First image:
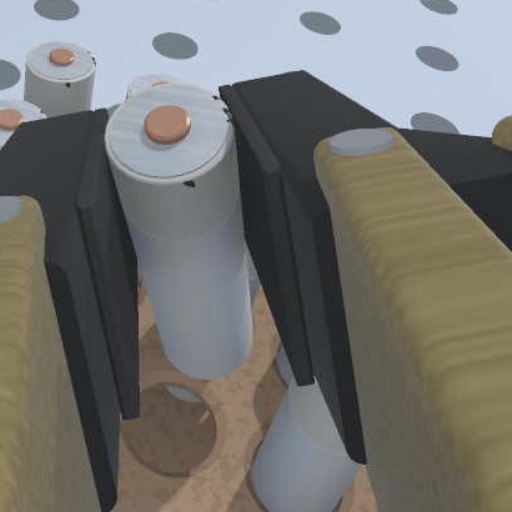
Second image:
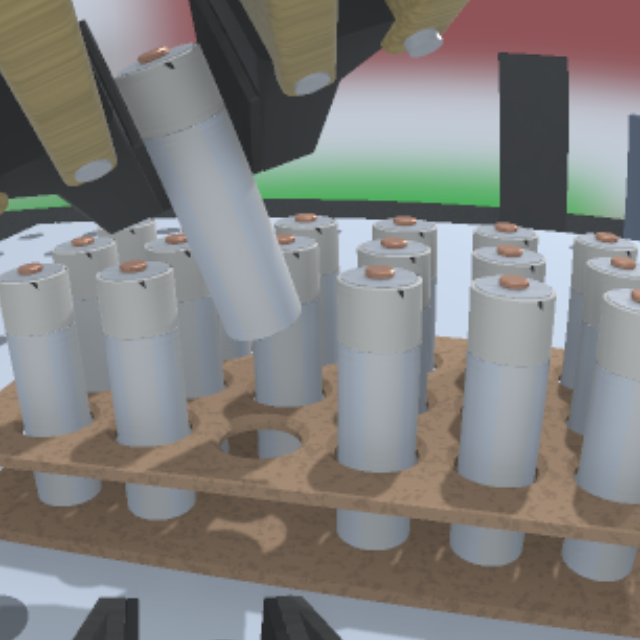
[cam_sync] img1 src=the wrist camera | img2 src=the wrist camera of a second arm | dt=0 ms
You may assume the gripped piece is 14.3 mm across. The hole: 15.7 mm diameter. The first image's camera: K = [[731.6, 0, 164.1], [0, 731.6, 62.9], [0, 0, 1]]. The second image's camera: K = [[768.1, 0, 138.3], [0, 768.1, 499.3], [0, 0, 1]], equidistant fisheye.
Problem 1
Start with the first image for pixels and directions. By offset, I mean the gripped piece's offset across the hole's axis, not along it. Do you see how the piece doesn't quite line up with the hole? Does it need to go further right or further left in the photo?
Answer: It needs to go further left.

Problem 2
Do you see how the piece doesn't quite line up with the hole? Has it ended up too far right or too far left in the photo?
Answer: It's ended up too far right.

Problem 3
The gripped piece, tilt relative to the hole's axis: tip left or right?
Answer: Right

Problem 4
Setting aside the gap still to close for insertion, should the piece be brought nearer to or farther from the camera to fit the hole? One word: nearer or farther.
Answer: nearer

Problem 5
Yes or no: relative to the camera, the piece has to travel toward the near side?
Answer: Yes

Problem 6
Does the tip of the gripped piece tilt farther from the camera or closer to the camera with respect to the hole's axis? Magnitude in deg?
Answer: Farther, 14°

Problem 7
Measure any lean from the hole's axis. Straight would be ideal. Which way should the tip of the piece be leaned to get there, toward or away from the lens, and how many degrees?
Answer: Toward the lens, 14°
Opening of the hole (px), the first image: [173, 420]
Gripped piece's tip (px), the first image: [207, 334]
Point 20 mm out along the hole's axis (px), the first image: [194, 353]
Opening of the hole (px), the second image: [260, 434]
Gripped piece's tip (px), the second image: [264, 320]
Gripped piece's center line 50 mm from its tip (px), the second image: [154, 58]
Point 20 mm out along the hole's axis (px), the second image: [255, 334]
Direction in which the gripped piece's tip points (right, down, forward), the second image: [0.40, 0.71, 0.58]
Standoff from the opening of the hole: 21.9 mm
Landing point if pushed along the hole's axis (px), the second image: [269, 428]
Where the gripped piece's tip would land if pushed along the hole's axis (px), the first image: [183, 408]

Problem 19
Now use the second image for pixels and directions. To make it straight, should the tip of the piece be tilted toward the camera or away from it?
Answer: The tip should be tilted 10° toward the camera.
